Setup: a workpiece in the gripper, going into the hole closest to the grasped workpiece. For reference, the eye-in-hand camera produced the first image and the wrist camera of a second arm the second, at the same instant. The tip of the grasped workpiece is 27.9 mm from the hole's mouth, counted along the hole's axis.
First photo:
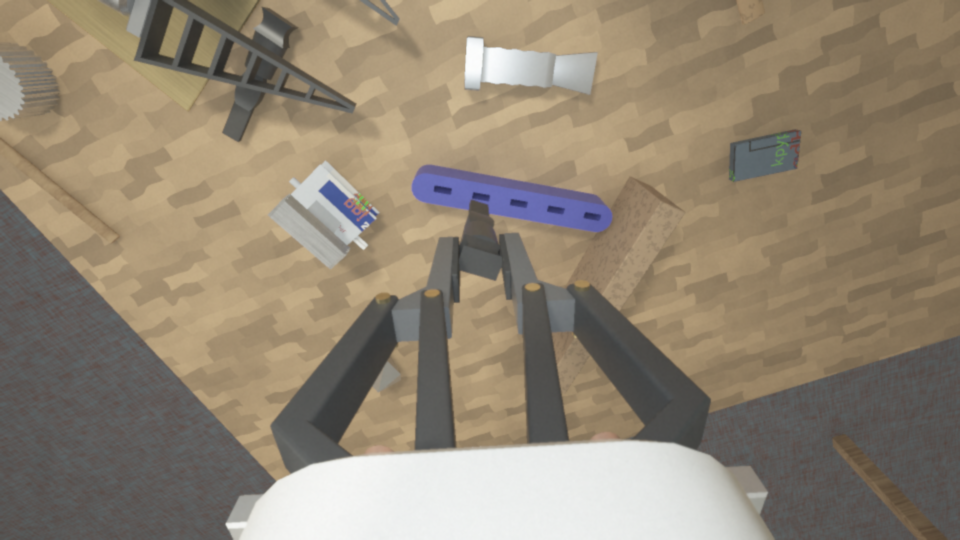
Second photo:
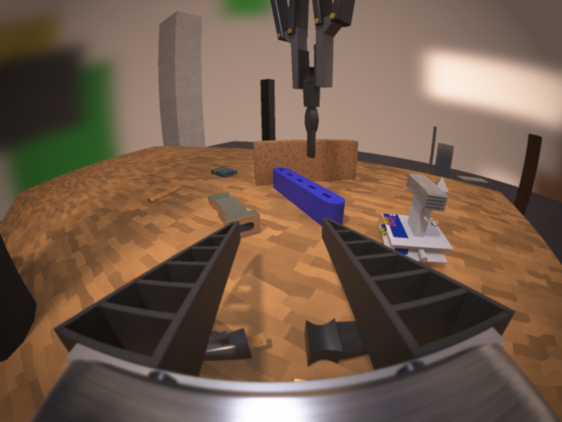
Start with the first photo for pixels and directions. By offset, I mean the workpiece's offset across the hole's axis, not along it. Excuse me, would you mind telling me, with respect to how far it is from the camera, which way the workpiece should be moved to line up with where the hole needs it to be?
Farther from the camera
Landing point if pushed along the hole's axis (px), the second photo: x=309, y=188
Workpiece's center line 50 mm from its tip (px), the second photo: x=311, y=97
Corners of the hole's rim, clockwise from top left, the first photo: x=473, y=191, x=490, y=195, x=489, y=201, x=471, y=198
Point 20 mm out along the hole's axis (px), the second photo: x=312, y=165
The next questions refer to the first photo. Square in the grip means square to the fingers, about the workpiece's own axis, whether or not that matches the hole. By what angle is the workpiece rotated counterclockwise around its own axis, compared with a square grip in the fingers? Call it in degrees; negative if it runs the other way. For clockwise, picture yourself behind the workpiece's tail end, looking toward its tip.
-21.5
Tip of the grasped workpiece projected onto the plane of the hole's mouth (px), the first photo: x=477, y=190
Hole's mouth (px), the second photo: x=312, y=187
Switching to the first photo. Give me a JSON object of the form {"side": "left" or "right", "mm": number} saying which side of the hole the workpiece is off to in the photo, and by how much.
{"side": "left", "mm": 1.6}
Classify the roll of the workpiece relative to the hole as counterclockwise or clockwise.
Clockwise
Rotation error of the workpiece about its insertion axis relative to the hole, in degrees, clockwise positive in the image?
+7.5
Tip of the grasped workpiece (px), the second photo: x=310, y=157
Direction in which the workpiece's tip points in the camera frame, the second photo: [0.01, 0.90, 0.43]
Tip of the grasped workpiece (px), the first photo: x=478, y=204
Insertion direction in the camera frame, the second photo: [0.01, 0.91, 0.42]
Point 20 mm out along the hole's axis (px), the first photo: x=481, y=207
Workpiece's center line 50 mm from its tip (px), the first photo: x=479, y=240
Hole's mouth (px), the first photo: x=481, y=196
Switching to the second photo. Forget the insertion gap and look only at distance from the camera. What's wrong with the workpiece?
Too close to the camera.
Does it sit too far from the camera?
No.
